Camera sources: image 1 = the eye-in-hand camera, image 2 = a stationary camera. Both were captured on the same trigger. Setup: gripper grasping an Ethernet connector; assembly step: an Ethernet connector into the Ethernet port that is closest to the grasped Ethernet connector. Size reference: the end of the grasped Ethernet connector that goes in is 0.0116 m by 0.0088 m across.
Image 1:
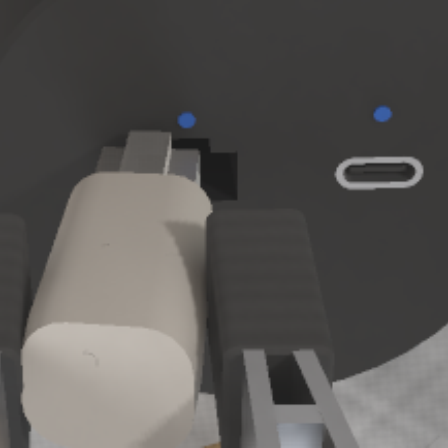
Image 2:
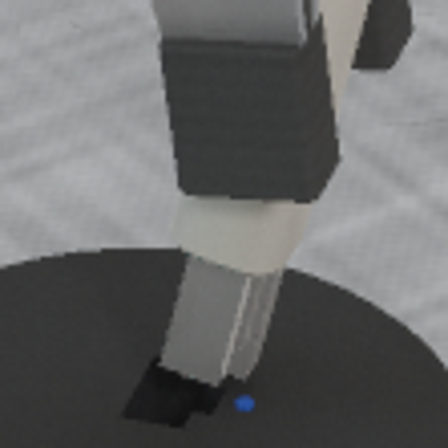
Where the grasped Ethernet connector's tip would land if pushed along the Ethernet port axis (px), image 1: (150, 161)
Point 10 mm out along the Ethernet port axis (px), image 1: (194, 226)
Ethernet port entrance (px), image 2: (168, 392)
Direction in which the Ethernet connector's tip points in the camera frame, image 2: [-0.19, 0.84, 0.50]
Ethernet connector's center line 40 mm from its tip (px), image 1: (116, 337)
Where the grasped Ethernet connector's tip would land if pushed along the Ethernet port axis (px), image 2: (203, 373)
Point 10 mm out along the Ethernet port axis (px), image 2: (167, 313)
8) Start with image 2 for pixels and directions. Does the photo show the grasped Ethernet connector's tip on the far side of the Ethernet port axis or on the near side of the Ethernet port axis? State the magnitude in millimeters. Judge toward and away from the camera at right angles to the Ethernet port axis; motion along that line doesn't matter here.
Far side, 3.5 mm
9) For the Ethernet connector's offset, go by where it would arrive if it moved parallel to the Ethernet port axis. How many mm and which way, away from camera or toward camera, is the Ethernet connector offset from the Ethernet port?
3.5 mm away from the camera.
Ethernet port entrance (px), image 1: (187, 177)
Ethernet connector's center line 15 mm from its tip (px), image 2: (236, 235)
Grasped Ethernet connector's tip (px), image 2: (203, 354)
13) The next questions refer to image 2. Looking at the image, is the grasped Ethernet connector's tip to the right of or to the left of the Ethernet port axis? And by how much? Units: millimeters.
Right, 3.8 mm
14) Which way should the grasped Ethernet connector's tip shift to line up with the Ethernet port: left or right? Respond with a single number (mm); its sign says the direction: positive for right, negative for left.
-3.8
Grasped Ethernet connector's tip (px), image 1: (151, 172)
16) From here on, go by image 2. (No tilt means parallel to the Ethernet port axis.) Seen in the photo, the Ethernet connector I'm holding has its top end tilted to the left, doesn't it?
No
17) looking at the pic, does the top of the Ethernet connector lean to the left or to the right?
right
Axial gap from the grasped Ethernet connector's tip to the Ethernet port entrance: 2.4 mm
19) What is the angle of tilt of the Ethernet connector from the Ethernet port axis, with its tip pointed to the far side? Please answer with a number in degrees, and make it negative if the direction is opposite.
-3
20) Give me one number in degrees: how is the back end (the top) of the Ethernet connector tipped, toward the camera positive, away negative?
-3°
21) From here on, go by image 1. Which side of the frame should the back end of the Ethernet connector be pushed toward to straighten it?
Right
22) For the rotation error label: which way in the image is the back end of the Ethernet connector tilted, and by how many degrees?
Left, 6°
